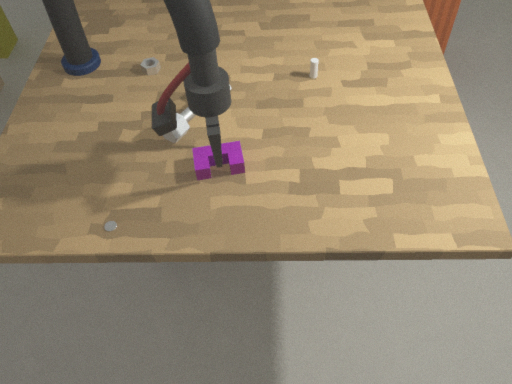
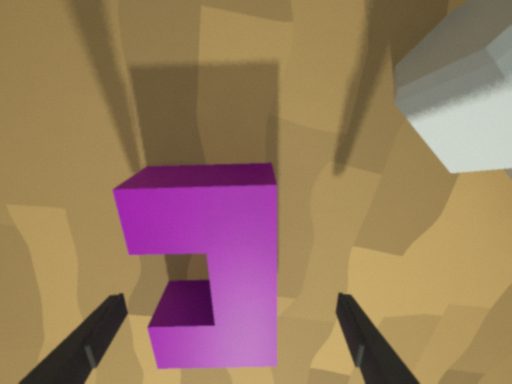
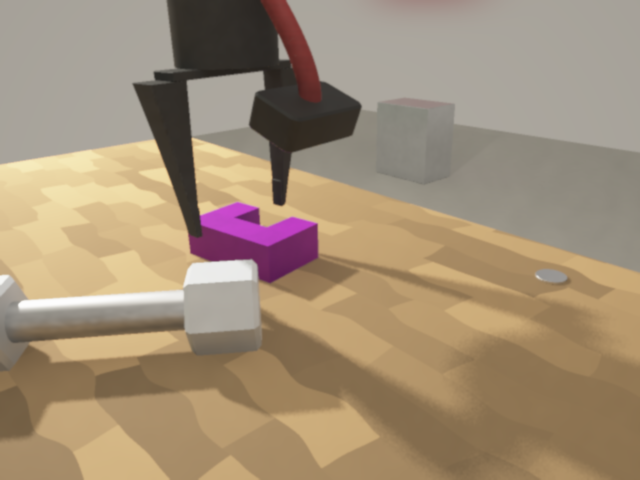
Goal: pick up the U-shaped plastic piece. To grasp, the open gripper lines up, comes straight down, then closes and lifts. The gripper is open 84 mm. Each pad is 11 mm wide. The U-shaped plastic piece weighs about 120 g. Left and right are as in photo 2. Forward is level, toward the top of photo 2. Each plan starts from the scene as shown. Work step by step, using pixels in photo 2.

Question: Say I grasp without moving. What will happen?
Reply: Open fingertips: (126, 302) and (336, 302)
Their height above the table: 35 mm
Way in: clear.
Between the pads: nothing. They close 5 mm short of it.
Answer: The fingers miss it, and close on air.

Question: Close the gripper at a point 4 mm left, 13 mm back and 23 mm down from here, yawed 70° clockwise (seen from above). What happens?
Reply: Open fingertips: (192, 216) and (256, 343)
Their height above the table: 13 mm
Way in: a finger hits the U-shaped plastic piece at (168, 238).
Answer: A finger hits the U-shaped plastic piece on the way in.

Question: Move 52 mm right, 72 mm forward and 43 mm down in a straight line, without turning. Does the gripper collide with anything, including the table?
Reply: Path of the gripper's tip: (231, 302) to (348, 106)
Height above the table: 35 mm to -8 mm
After 19 mm, a finger hits the U-shaped plastic piece at (137, 254).
Answer: Yes.

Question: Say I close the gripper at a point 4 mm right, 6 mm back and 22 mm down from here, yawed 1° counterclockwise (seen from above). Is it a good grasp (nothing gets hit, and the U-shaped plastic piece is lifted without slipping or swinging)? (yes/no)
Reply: Open fingertips: (159, 279) and (330, 275)
Their height above the table: 13 mm
Way in: clear.
The fingers overlap it by 17 mm from their tips.
Width at the pads: 26 mm
Once gripped, the pads press on it head-on.
Weight: about 120 g
Center of mass: (221, 268), 13 mm horizontally from the middle of where it's gripped
The pads can hold that.
Answer: yes

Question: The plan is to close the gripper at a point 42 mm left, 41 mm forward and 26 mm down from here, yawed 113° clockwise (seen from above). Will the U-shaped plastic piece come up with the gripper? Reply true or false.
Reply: Open fingertips: (118, 257) and (162, 87)
Their height above the table: 9 mm
Way in: clear.
The fingers overlap it by 21 mm from their tips.
They meet a corner or a slope.
That's too steep for friction to hold.
Answer: false

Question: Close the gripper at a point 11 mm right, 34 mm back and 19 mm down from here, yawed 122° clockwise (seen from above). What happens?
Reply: Open fingertips: (219, 371) and (307, 269)
Their height above the table: 16 mm
Way in: clear.
The fingers overlap it by 14 mm from their tips.
They meet a corner or a slope.
That's too steep for friction to hold.
Answer: It slips out as the fingers close.
